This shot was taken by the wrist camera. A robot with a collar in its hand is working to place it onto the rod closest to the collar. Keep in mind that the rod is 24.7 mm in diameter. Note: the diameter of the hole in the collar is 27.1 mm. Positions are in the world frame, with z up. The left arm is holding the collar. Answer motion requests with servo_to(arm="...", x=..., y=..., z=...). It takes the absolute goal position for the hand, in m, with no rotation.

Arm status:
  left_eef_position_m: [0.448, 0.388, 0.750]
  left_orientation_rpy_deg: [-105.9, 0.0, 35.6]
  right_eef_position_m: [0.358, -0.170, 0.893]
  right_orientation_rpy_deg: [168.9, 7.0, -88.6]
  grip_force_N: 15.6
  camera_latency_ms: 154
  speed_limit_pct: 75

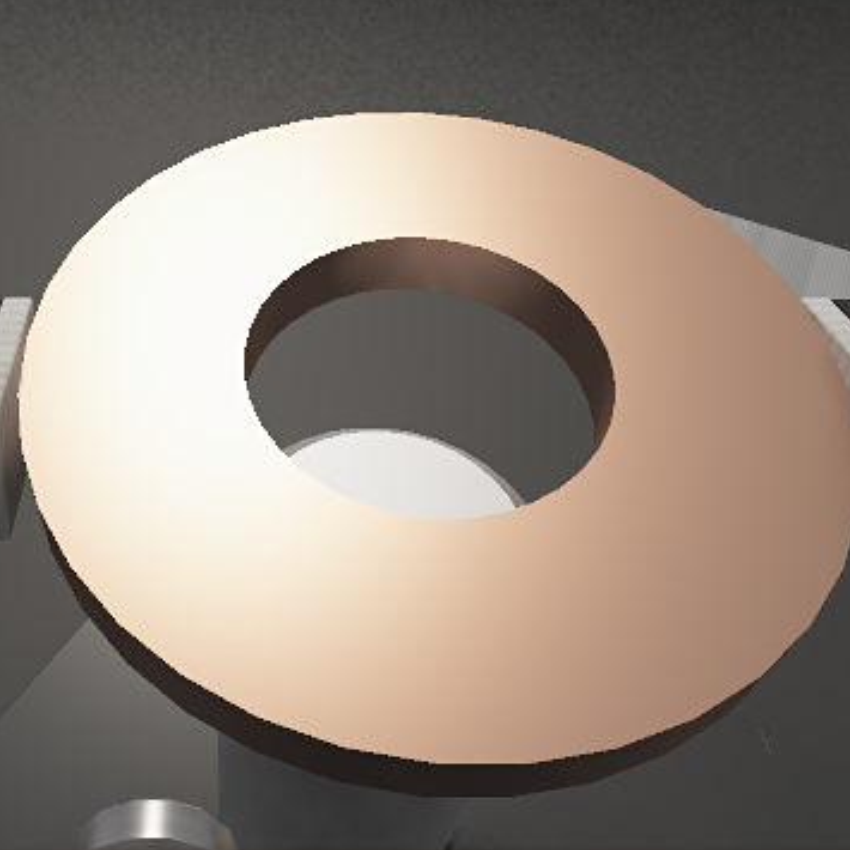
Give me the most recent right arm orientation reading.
[168.9, 7.0, -88.6]
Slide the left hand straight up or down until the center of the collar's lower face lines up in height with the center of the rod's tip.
servo_to(arm="left", x=0.448, y=0.388, z=0.749)
